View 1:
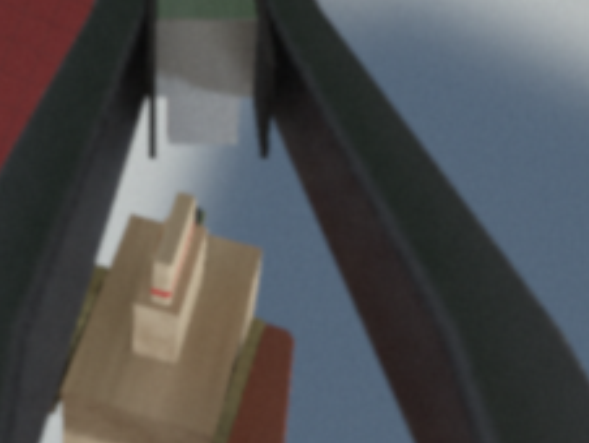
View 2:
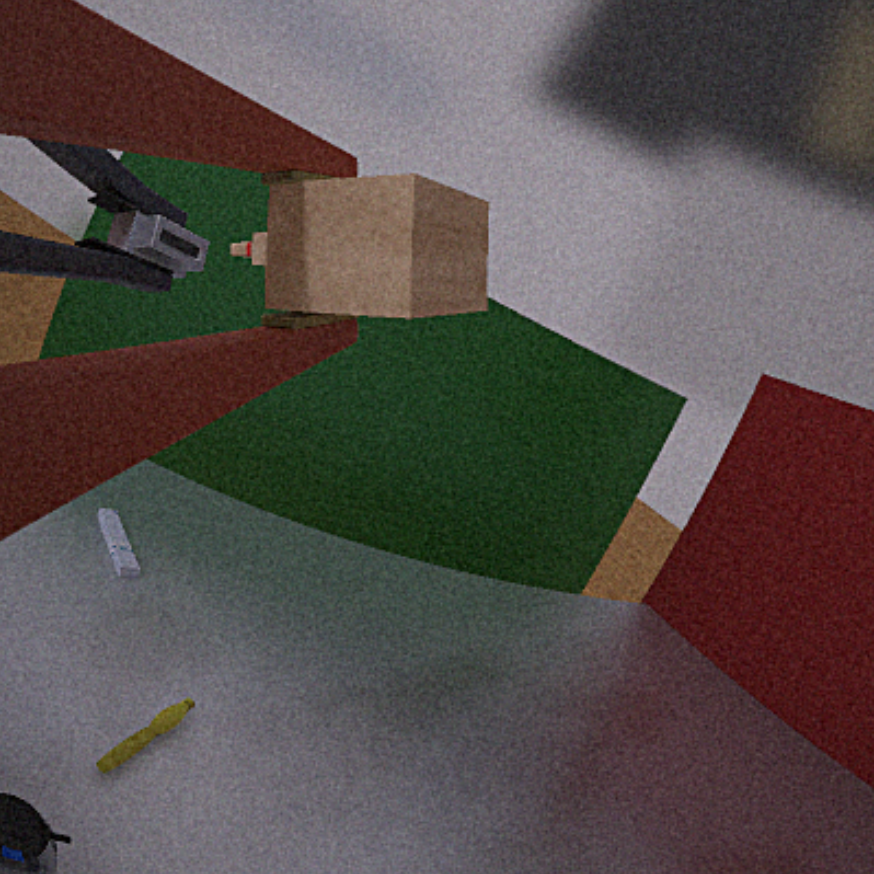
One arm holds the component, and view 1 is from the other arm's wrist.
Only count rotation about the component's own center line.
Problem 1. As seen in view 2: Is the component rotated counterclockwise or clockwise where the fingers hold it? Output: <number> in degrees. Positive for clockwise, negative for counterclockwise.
+3

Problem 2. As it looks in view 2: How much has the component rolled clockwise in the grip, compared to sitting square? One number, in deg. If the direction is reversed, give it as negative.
+3

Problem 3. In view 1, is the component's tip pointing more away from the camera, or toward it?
toward

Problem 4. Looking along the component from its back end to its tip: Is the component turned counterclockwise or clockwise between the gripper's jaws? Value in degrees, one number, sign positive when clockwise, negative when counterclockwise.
+3
